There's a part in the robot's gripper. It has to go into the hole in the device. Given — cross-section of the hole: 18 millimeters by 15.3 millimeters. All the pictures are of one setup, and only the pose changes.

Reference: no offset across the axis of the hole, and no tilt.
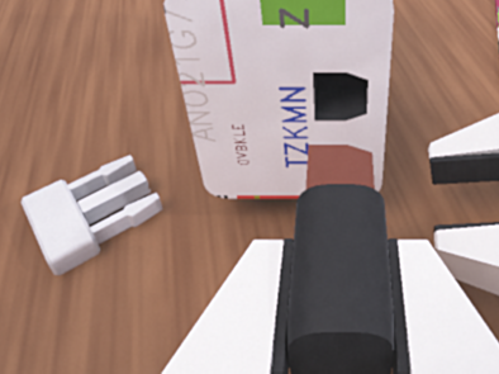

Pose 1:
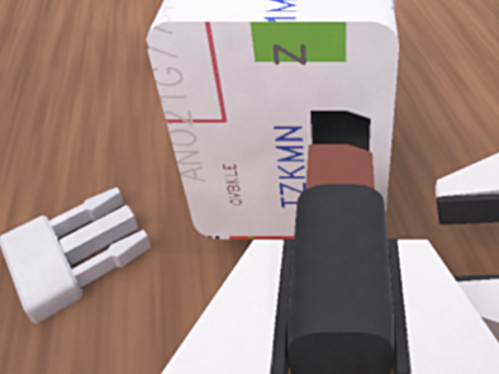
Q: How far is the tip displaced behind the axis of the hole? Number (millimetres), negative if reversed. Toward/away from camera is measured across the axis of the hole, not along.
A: 0
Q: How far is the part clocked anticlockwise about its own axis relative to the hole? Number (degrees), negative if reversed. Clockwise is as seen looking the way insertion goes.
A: 0
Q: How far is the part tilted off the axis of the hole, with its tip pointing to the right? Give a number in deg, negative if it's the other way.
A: 0
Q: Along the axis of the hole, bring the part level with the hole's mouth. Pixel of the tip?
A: [340, 136]

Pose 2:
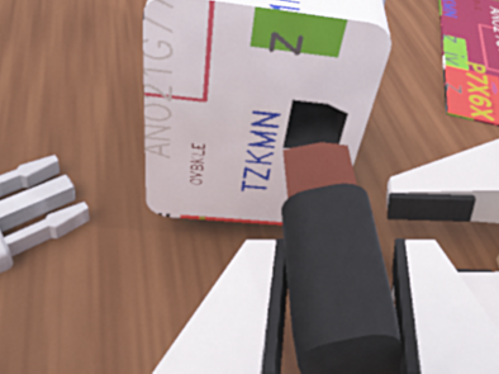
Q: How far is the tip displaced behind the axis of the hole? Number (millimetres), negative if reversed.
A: -3
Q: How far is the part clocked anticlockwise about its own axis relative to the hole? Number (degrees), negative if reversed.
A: 18
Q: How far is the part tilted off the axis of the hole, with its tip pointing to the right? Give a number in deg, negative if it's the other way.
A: -5
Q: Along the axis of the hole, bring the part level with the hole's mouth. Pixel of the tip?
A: [317, 119]

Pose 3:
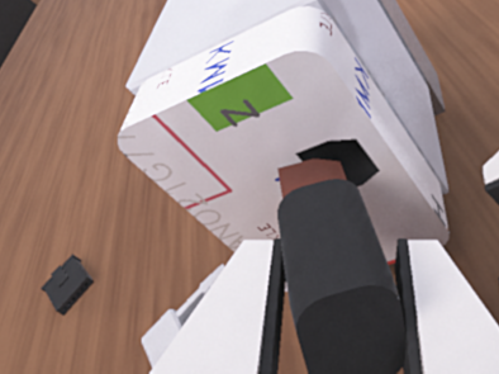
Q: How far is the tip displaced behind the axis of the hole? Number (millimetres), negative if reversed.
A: 5
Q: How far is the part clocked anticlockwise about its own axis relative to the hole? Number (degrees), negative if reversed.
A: -20
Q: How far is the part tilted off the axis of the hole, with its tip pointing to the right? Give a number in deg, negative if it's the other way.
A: -11
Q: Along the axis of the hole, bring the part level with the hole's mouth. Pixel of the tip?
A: [315, 179]
